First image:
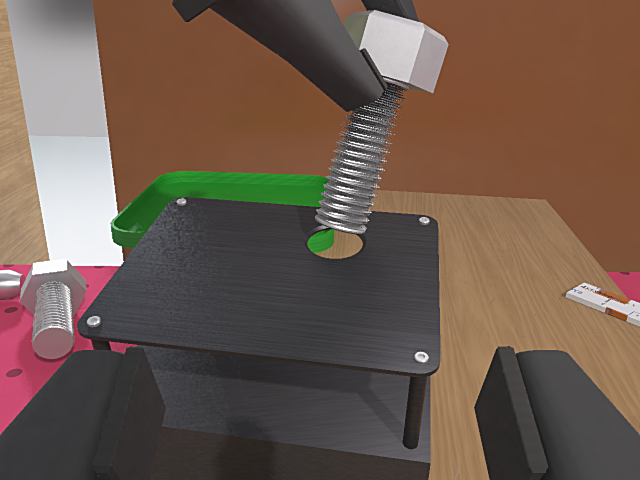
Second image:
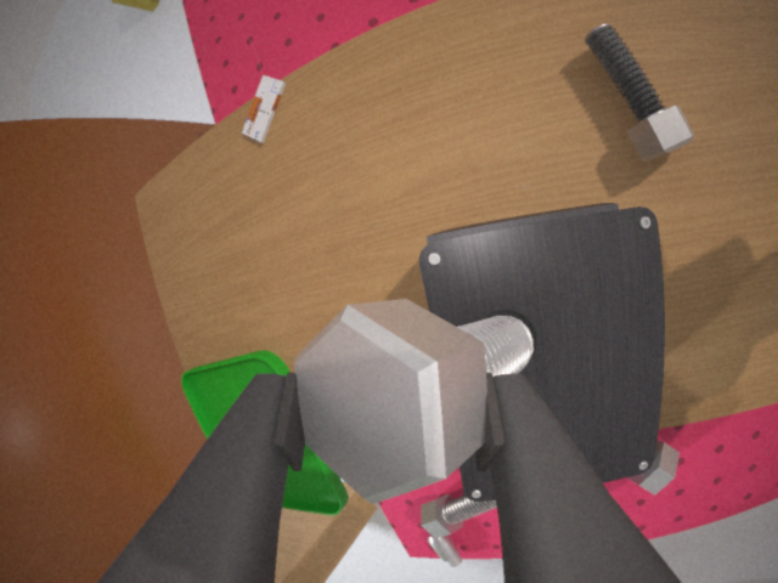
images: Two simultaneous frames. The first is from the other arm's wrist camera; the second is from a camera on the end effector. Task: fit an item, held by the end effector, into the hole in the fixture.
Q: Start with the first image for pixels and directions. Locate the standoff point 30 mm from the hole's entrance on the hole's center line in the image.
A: (335, 168)
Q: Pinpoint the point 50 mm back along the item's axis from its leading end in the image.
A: (379, 90)
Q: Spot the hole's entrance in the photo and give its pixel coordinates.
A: (335, 240)
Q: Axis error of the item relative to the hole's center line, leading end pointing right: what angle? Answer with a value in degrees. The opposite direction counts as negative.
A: -15.5
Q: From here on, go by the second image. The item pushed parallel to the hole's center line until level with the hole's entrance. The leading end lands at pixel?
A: (503, 338)
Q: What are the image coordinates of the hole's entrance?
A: (504, 342)
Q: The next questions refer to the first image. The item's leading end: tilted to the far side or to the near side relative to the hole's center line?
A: near side
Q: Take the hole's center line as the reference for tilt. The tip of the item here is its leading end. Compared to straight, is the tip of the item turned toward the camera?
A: Yes
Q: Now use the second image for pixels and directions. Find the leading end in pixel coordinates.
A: (505, 344)
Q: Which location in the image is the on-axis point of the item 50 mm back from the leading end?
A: (425, 383)
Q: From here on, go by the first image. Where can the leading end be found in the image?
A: (339, 225)
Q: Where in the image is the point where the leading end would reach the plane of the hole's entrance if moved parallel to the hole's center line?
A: (339, 241)
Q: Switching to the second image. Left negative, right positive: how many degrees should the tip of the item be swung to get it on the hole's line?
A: -21.0°
